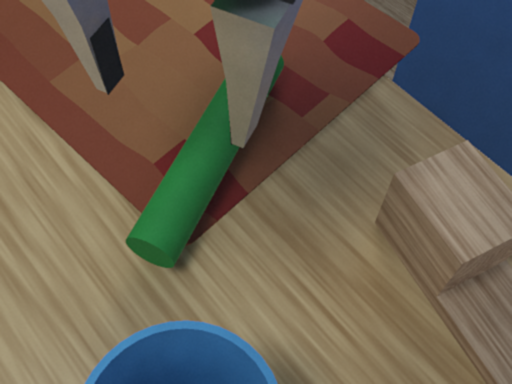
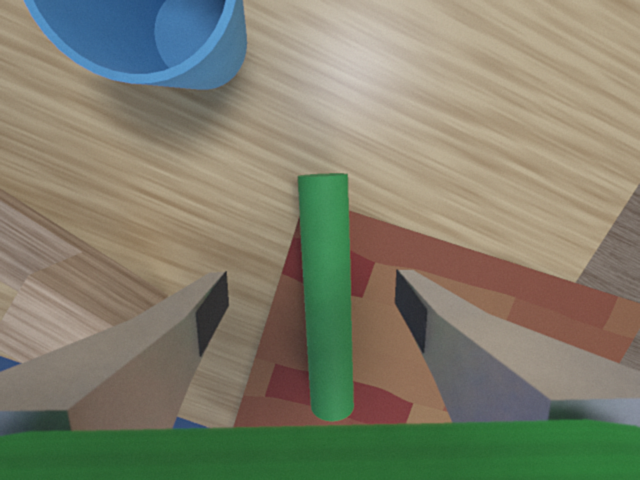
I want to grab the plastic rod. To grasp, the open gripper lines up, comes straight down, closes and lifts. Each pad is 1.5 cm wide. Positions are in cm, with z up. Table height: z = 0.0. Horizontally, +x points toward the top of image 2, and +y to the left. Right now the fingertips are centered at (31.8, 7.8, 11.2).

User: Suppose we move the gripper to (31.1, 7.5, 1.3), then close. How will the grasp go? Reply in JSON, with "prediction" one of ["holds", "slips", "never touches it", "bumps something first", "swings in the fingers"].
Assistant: {"prediction": "holds"}

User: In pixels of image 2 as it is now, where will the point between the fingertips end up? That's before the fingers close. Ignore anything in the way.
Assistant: (316, 243)

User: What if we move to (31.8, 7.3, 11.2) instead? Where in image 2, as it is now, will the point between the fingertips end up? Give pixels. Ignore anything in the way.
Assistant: (322, 287)

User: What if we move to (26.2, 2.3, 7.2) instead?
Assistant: (410, 354)
